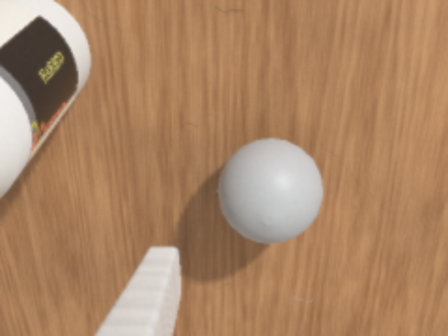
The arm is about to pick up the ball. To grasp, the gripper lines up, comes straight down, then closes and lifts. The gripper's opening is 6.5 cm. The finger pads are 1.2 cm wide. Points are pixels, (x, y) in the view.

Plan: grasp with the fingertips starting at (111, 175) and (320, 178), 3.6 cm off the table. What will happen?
The fingers miss it, and close on air.
